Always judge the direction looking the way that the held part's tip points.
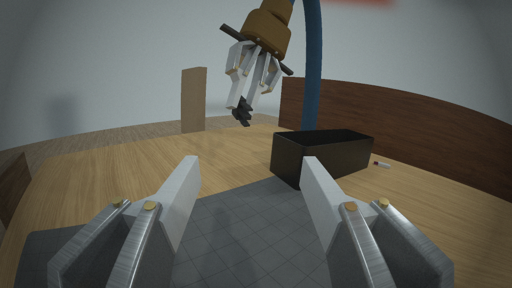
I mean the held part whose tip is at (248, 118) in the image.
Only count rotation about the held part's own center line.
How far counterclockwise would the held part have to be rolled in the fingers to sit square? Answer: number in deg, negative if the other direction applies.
+24
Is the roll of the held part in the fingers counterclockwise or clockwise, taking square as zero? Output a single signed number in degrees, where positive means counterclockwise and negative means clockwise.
-24
